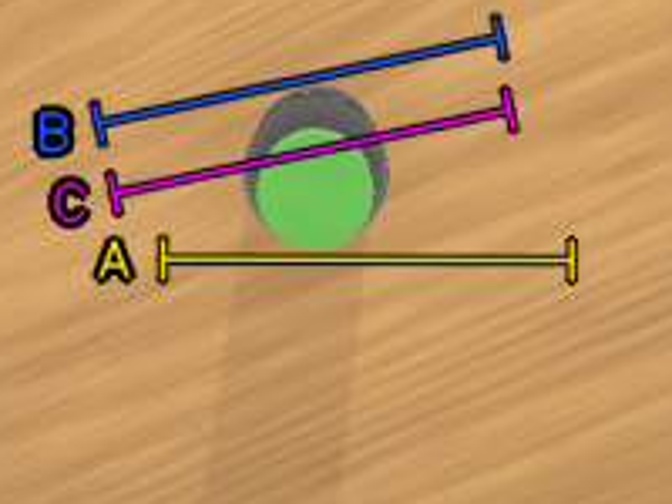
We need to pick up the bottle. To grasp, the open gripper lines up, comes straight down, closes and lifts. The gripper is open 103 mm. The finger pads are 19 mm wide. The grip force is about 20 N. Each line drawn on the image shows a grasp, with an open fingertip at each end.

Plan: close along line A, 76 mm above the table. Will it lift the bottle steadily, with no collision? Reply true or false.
false
